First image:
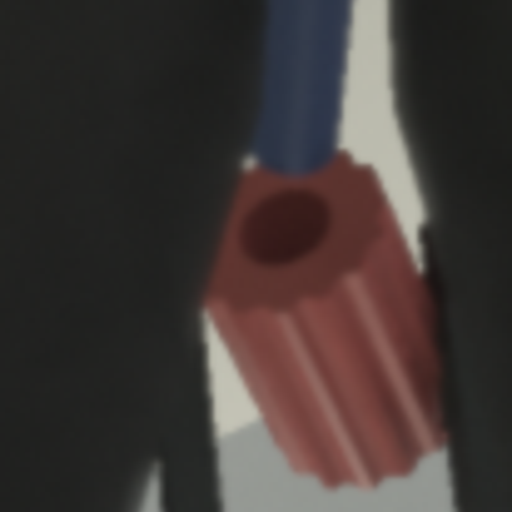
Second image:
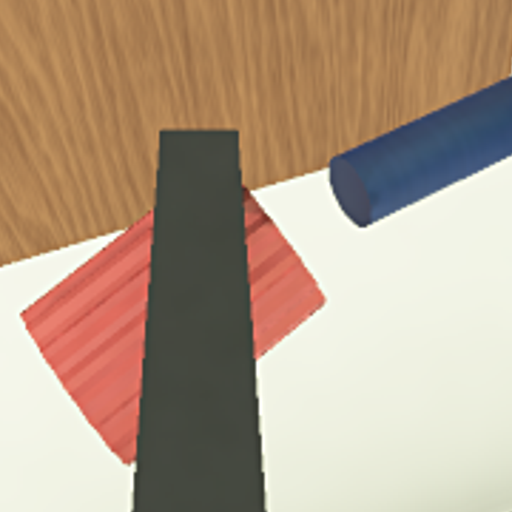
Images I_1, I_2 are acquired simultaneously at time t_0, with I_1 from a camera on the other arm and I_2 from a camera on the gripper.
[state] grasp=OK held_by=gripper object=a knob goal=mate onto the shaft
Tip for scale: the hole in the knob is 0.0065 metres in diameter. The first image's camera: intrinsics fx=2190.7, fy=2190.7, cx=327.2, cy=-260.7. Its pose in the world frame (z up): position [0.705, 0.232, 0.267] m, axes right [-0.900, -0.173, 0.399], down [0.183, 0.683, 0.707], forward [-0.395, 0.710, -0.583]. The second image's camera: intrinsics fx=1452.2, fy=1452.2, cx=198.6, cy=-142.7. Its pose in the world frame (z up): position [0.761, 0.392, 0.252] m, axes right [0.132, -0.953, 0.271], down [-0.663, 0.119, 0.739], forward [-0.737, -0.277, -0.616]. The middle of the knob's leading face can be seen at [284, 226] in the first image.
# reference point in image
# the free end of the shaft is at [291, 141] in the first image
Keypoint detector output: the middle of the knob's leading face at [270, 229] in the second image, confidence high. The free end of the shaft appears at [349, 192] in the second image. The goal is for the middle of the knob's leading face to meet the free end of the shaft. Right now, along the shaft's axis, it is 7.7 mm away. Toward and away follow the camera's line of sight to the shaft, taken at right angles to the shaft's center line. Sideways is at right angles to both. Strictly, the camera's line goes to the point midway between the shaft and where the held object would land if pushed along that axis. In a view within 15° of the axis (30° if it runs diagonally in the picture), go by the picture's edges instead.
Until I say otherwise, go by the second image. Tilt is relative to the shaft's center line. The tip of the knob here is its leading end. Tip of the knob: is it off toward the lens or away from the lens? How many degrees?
Toward the lens, 17°
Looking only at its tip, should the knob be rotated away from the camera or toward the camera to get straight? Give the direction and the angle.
Away from the camera, 17°
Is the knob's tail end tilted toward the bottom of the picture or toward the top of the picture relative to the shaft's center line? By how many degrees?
down, 13 degrees
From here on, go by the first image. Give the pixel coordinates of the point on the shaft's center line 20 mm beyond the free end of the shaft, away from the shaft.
[272, 352]
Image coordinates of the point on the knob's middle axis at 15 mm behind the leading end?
[350, 364]
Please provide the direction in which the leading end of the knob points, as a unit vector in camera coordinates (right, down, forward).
[-0.29, -0.77, -0.57]
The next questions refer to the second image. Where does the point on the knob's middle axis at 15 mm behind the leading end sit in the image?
[120, 350]
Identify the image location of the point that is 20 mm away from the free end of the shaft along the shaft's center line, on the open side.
[135, 292]
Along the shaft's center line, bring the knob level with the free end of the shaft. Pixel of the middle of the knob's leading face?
[349, 192]
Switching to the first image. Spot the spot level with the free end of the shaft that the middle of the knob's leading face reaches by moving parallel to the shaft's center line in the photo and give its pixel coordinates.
[292, 141]
